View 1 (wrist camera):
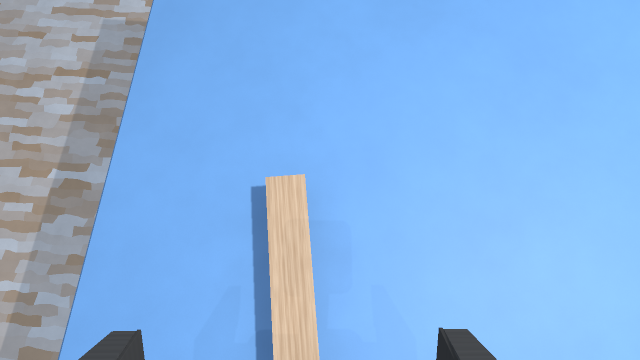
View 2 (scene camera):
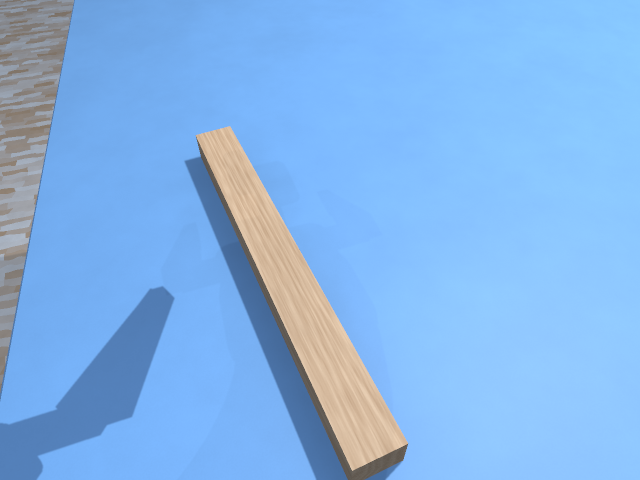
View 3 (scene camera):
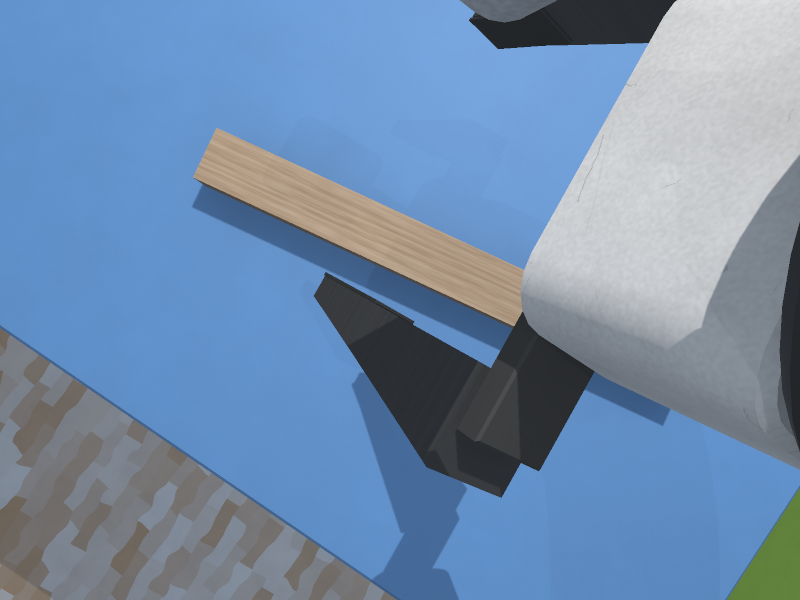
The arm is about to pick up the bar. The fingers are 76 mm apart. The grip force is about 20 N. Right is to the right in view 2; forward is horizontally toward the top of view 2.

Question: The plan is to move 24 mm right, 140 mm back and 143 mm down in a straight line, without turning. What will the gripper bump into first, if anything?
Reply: Nothing
